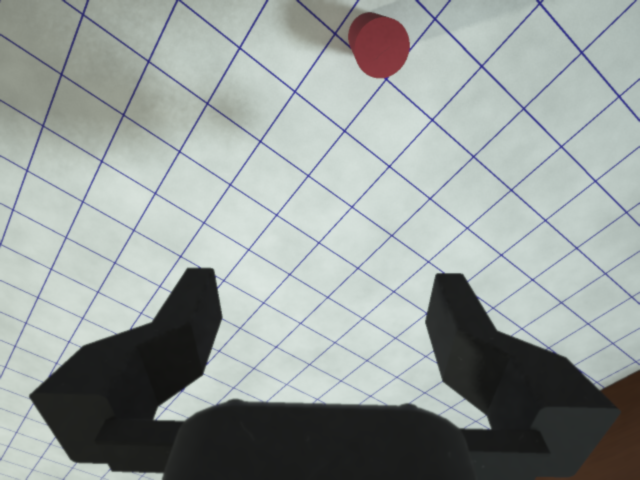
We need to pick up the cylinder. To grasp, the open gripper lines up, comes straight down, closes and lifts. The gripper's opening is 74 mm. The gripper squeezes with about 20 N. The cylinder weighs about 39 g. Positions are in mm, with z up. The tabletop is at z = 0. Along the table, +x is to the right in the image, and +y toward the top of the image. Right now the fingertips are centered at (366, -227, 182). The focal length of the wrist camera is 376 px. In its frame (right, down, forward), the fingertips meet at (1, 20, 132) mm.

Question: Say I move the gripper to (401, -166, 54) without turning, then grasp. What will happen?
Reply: It's held firmly, and lifts cleanly.
